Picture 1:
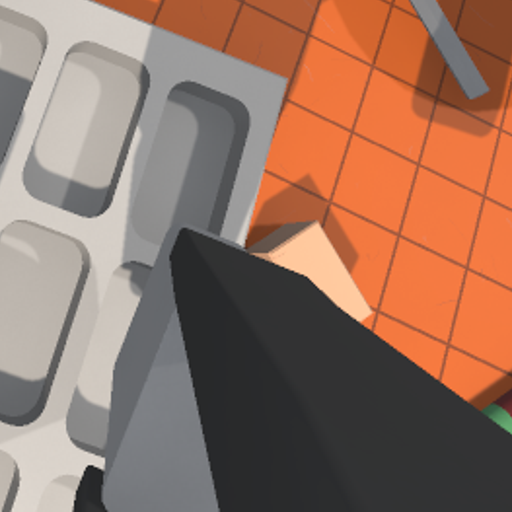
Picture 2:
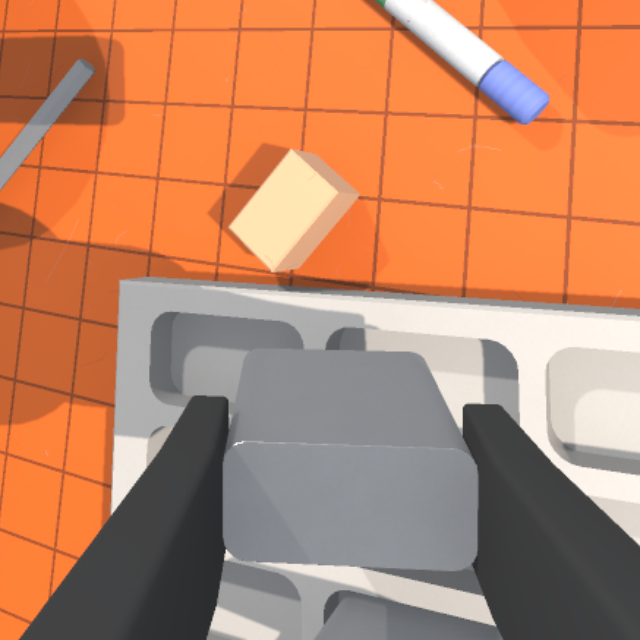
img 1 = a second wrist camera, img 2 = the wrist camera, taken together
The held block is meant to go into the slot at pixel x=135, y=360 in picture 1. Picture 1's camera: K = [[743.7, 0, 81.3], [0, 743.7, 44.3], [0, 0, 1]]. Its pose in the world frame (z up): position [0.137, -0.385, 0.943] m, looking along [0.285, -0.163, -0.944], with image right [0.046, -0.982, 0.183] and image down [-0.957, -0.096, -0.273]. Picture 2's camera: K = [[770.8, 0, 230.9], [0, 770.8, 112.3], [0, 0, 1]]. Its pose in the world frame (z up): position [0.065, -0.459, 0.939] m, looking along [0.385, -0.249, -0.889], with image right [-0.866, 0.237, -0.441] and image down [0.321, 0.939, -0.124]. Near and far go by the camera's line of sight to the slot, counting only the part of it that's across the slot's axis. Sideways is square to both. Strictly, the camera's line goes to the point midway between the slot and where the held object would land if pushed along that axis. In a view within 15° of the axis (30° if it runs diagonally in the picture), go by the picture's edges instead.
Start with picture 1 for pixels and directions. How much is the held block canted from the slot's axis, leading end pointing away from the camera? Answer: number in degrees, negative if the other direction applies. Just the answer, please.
+9
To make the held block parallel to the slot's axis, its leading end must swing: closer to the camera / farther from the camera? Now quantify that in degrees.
Closer, 9°
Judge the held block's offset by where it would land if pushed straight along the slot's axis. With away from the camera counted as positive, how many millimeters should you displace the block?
-1.0 mm
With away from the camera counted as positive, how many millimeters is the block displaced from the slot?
1.0 mm
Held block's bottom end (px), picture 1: [180, 315]
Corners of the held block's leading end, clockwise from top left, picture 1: [172, 217], [253, 249], [188, 412], [108, 378]
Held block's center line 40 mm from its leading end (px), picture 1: [191, 406]
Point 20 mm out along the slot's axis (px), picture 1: [158, 372]
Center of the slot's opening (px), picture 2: [416, 387]
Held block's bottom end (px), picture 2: [334, 393]
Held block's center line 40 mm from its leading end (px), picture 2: [346, 488]
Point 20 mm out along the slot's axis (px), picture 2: [394, 405]
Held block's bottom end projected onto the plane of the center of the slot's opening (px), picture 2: [362, 376]
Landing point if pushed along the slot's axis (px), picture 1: [154, 309]
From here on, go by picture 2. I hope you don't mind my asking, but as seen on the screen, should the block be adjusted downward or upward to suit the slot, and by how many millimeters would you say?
Downward, 1.3 mm
